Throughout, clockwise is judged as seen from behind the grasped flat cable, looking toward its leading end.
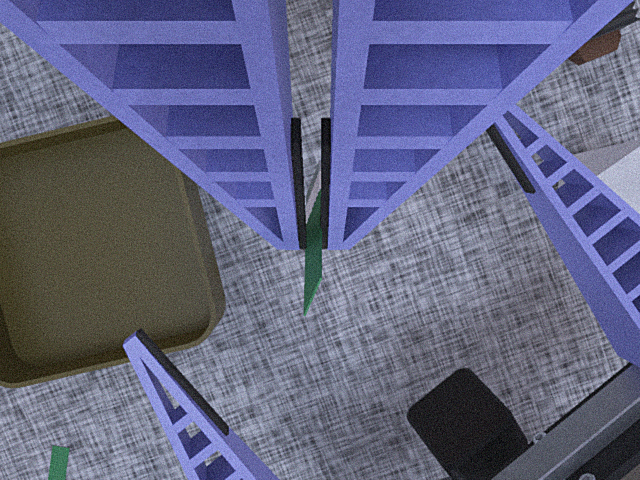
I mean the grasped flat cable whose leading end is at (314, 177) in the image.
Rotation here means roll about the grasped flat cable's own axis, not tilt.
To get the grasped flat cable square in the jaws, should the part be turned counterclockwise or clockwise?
Counterclockwise
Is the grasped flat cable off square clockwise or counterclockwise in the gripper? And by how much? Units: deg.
Clockwise, 18°
